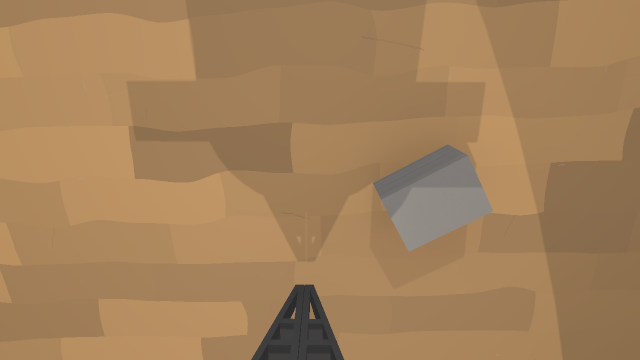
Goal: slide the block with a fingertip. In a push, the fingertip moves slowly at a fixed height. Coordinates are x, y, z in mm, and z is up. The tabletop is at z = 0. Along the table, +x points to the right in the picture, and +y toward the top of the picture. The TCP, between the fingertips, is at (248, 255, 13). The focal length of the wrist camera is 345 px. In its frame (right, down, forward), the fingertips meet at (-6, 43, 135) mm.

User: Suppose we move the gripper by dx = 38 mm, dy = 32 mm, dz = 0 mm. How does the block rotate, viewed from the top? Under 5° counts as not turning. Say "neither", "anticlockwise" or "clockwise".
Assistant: neither
